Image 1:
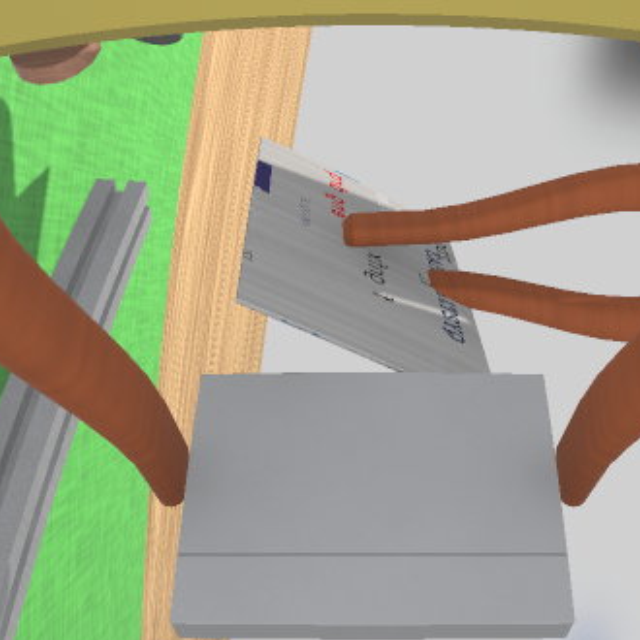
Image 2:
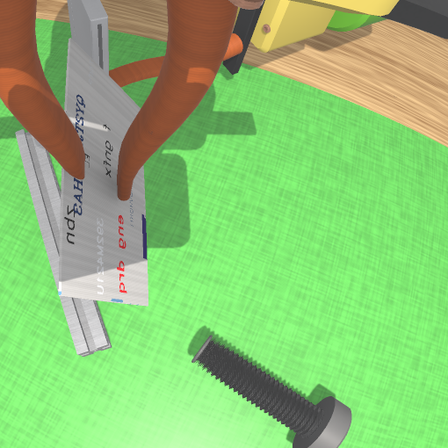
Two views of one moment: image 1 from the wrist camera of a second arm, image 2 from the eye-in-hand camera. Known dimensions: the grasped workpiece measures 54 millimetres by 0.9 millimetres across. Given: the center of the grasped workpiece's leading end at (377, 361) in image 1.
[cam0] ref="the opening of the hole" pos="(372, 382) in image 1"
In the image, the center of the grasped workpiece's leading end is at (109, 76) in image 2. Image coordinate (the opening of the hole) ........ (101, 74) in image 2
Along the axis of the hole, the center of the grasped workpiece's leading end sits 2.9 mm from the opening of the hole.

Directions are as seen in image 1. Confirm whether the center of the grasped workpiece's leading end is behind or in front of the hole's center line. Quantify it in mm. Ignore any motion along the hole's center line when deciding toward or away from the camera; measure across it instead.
2.3 mm in front
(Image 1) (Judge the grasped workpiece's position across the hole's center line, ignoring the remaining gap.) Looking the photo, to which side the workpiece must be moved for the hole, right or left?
Left
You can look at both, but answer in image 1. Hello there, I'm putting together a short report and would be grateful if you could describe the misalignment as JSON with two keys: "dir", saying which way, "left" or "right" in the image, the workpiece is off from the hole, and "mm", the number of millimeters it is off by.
{"dir": "right", "mm": 0.9}
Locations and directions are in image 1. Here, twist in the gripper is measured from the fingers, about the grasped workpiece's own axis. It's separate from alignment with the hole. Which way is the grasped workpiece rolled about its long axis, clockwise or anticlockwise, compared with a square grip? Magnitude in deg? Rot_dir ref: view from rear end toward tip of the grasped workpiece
31° anticlockwise
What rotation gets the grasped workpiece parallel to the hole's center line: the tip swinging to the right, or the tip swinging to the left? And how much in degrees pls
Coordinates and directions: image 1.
4° left
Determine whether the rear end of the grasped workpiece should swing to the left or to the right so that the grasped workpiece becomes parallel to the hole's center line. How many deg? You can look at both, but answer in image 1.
4° right
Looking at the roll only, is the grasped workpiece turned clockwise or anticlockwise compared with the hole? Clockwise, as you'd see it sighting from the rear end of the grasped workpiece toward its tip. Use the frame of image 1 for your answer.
anticlockwise
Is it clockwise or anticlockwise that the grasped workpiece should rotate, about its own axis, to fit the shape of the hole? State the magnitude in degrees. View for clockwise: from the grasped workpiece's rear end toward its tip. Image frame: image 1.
30° clockwise
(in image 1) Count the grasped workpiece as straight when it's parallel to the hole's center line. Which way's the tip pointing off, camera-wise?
Toward the camera.
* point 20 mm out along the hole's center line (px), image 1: (372, 301)
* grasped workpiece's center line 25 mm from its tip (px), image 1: (369, 292)
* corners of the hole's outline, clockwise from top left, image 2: (97, 26), (101, 25), (104, 112), (101, 112)
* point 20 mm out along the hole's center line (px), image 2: (116, 112)
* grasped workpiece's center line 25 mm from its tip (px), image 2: (109, 131)
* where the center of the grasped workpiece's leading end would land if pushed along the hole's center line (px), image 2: (107, 71)
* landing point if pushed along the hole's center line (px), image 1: (377, 374)
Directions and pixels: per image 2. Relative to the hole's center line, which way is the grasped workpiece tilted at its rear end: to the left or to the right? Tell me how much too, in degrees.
16° left
